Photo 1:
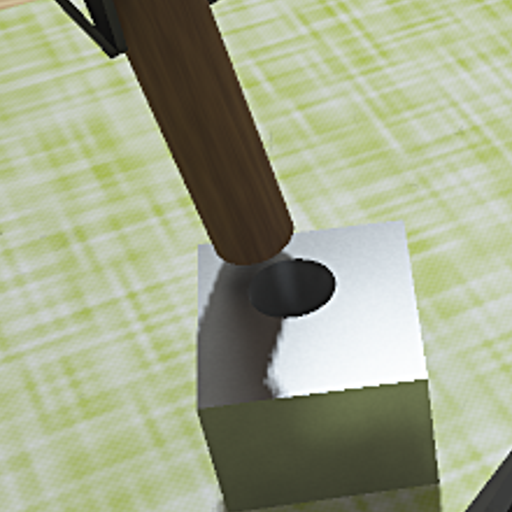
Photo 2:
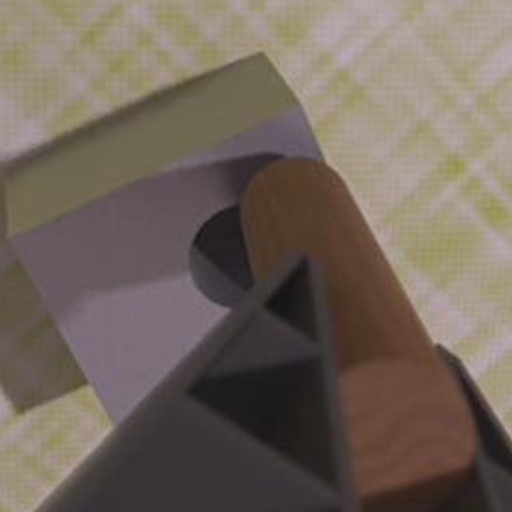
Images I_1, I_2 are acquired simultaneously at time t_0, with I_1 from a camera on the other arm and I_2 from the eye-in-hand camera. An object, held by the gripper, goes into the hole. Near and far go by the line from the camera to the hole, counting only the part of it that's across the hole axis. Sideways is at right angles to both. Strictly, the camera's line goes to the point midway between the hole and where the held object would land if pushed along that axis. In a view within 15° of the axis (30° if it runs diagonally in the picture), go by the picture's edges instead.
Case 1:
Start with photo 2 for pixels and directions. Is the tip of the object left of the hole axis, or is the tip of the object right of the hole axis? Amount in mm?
right, 8.9 mm

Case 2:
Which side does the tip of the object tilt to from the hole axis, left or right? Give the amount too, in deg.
right, 3 degrees

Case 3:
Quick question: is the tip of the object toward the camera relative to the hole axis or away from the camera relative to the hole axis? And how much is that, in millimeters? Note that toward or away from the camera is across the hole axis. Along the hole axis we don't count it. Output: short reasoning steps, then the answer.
Photo 2: tip at (296, 211), hole at (246, 257)
Photo 1: tip at (253, 235), hole at (292, 287)
Let g be the gap along the axis, d the offset away from photo 2's camera, and s the offset to the right in photo 2
s ≈ 8.9 mm
In photo 2 it looks -2.8 mm out along the axis: 0.42 g + 0.91 d - 0.05 s = -2.8
In photo 1 it looks 10.7 mm out along the axis: 0.75 g - 0.04 d + 0.66 s = 10.7
Solving: g = 6.1 mm, d = -5.4 mm
So: toward, 5.4 mm

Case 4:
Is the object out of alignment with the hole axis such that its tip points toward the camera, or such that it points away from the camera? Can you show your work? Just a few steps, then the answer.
If it were straight, the object would be seen about 24° from end-on
It's seen about 17° from end-on
Its tail end leans 24 - 17 = 7° toward the camera, so its tip points away from the camera
So: away
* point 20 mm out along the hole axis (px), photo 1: (274, 202)
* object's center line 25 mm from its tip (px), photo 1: (210, 131)
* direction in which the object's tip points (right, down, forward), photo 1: [0.12, 0.63, 0.77]
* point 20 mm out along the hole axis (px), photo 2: (273, 318)
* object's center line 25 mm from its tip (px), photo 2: (318, 269)
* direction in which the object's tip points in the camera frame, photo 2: [-0.14, -0.29, 0.95]
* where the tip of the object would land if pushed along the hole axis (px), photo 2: (287, 195)
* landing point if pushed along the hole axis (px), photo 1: (259, 260)

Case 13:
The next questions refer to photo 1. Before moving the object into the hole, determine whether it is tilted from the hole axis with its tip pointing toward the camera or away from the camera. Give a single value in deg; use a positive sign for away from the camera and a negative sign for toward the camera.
3
